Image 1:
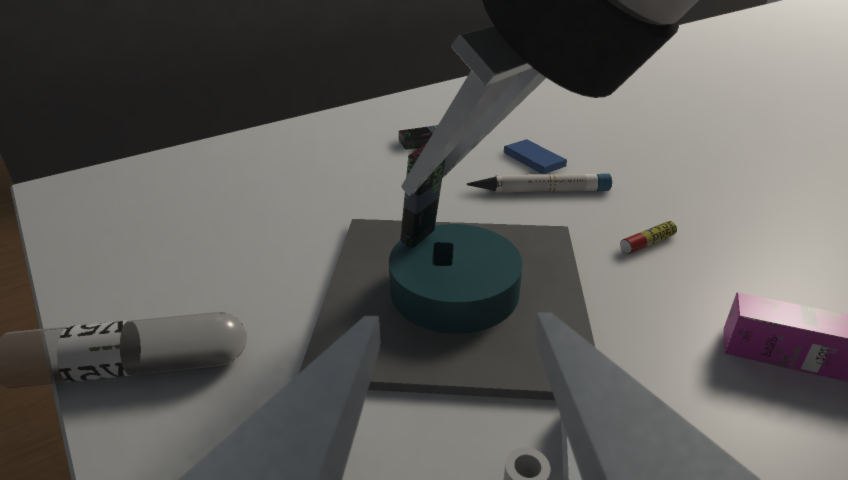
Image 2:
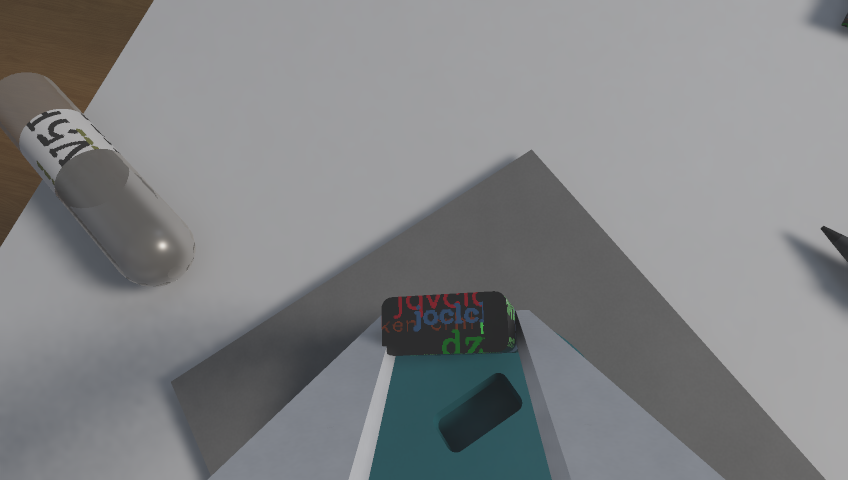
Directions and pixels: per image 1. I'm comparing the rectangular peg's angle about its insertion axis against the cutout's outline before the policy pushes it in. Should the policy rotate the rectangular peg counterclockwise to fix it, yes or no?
Yes.
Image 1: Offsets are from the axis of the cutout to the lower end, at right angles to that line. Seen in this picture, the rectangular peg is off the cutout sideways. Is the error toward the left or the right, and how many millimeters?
Toward the left, 15 mm
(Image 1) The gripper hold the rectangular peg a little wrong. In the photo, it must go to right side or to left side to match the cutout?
Right side
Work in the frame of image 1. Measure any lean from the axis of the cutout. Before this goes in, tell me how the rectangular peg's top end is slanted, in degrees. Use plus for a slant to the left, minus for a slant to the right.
-6.1°
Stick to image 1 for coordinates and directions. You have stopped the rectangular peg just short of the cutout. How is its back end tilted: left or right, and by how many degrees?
Right, 6.1°
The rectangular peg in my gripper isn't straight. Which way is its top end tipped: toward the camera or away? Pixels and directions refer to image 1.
Toward the camera.
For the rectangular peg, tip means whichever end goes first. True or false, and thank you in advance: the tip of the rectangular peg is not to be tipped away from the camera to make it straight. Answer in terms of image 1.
True
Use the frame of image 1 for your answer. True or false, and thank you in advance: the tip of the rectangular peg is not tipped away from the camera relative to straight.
False
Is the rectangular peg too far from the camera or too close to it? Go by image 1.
Too far from the camera, by 14 mm.
